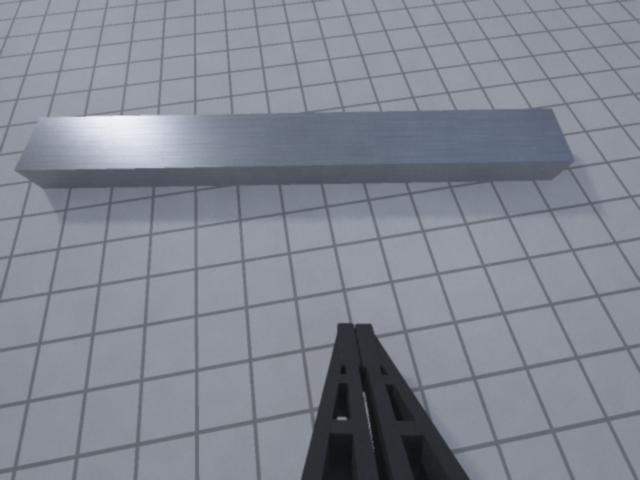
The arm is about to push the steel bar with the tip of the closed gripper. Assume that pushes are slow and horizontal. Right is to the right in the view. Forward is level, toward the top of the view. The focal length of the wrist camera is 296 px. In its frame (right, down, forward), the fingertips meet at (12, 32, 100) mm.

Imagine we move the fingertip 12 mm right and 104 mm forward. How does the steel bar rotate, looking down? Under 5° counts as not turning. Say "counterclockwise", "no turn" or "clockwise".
counterclockwise
